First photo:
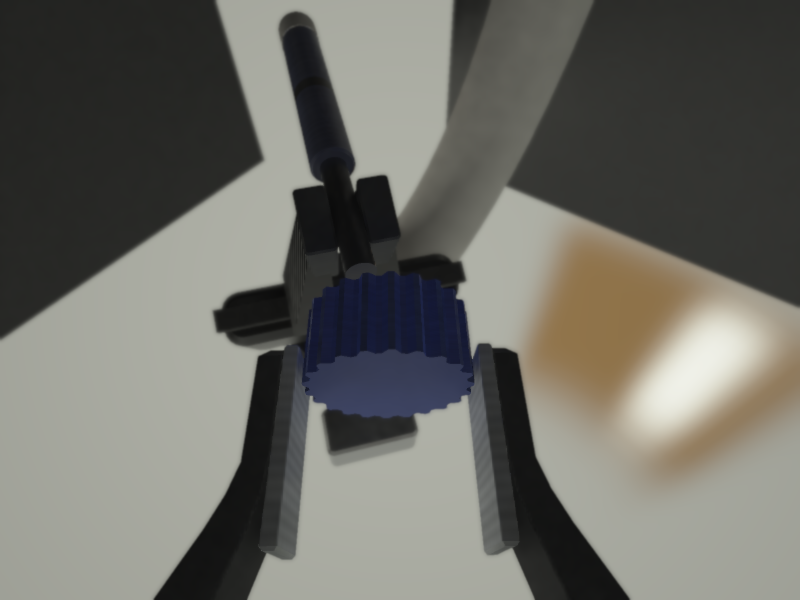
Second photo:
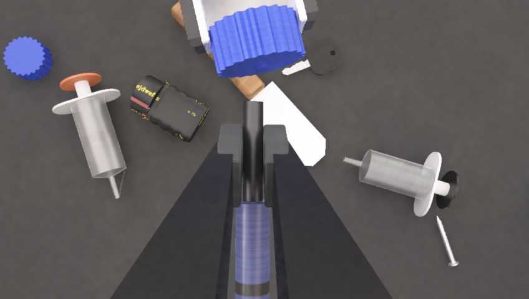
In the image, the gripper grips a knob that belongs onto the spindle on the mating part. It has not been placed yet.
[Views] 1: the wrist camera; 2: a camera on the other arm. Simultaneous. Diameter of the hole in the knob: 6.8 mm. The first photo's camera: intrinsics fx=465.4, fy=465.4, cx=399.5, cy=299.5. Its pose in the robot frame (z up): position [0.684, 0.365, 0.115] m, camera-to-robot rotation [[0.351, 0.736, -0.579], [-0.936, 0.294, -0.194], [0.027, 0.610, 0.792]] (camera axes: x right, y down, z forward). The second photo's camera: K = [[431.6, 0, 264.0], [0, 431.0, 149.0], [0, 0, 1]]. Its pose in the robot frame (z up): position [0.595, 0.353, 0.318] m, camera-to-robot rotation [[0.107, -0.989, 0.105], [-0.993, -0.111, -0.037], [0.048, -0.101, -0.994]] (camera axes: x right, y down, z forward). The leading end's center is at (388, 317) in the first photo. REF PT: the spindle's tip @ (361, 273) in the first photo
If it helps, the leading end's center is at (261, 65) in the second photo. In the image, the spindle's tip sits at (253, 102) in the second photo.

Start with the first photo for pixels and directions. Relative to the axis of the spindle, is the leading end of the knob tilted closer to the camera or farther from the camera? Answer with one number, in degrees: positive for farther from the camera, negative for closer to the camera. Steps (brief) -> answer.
Leading end at (388, 317)
10 mm back along its center line: (388, 367)
If it were straight, that would be at (402, 366)
The difference has a component of 0.9 px closer to the camera
At about 2.35 px/mm, that's 0.9 / 2.35 = 0.4 mm
Its rear end leans asin(0.4 / 10) = 2° that way, so its leading end points farther from the camera
=> 2
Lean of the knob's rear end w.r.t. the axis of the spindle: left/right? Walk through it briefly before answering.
Leading end at (388, 317)
10 mm back along its center line: (388, 367)
If it were straight, that would be at (402, 366)
The difference has a component of 13.3 px left
At about 5.83 px/mm, that's 13.3 / 5.83 = 2.3 mm
Its rear end leans asin(2.3 / 10) = 13° that way, so its leading end points right
=> Left
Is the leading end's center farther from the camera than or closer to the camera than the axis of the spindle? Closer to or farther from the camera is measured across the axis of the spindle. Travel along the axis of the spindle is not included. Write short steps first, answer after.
The first photo: leading end at (388, 317), spindle at (361, 273)
The second photo: leading end at (261, 65), spindle at (253, 102)
Let g be the gap along the axis, d the offset away from the first photo's camera, and s the offset to the right in the first photo
s ≈ 2.7 mm
In the first photo it looks 9.1 mm out along the axis: 0.81 g + 0.58 d - 0.01 s = 9.1
In the second photo it looks 11.7 mm out along the axis: 0.99 g + 0.12 d - 0.01 s = 11.7
Solving: g = 12.0 mm, d = -1.0 mm
=> Closer
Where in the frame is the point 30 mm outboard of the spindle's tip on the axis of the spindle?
(399, 416)
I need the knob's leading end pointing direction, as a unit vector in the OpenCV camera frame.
[-0.02, -0.84, 0.55]
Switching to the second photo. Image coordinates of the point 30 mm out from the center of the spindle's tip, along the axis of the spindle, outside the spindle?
(253, 7)
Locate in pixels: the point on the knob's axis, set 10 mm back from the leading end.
(254, 34)
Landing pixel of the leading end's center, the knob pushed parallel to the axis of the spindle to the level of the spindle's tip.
(261, 102)
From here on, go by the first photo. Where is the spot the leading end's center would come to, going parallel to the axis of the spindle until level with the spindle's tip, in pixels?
(373, 267)
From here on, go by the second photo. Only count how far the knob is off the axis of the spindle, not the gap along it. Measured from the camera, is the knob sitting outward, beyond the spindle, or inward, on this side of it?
Outward
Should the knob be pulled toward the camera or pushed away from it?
pulled
